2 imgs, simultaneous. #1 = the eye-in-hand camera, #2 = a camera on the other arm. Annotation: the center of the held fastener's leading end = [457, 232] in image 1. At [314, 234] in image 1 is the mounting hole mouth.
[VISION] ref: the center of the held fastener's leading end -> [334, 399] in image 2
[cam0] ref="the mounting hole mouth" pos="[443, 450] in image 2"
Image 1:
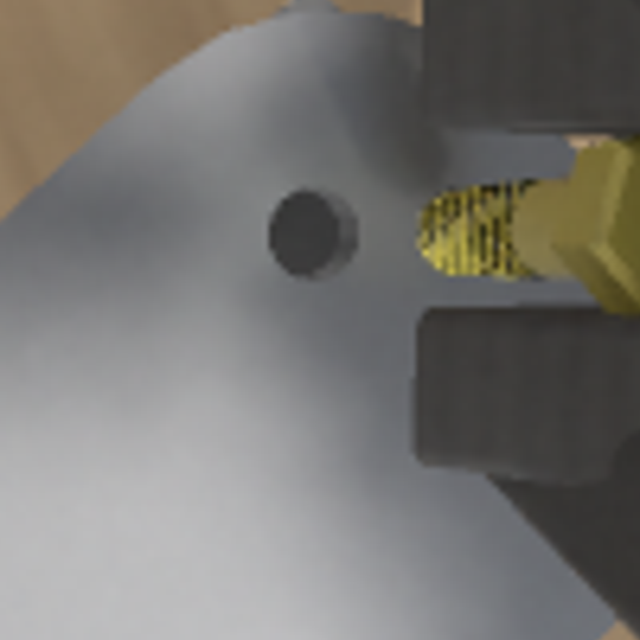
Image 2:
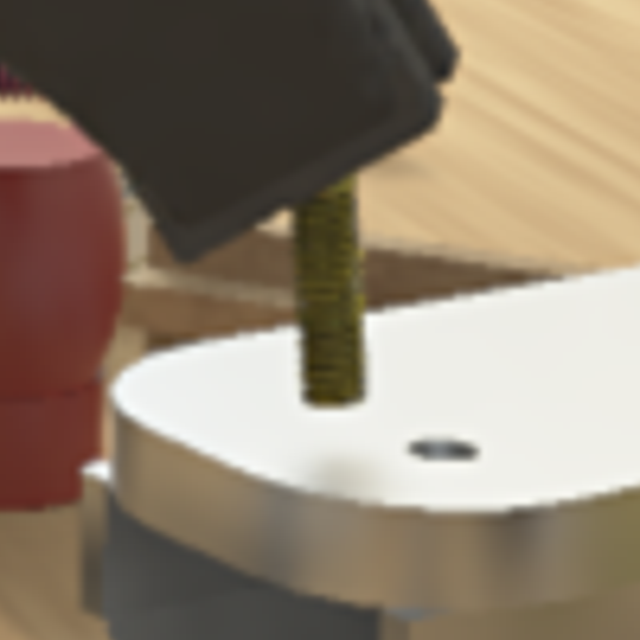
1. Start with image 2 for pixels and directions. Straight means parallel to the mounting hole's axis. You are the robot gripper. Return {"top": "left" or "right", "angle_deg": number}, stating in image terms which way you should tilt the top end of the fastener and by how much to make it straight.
{"top": "right", "angle_deg": 6}
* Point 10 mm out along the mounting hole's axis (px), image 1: [341, 236]
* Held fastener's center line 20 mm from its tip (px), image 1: [591, 226]
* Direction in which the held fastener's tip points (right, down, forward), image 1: [-0.23, 0.06, 0.97]
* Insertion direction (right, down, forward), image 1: [-0.13, 0.04, 0.99]
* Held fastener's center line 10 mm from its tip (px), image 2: [326, 261]
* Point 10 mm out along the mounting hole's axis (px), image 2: [451, 311]
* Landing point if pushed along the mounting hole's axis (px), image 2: [332, 443]
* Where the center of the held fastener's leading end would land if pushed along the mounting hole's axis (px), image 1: [445, 231]
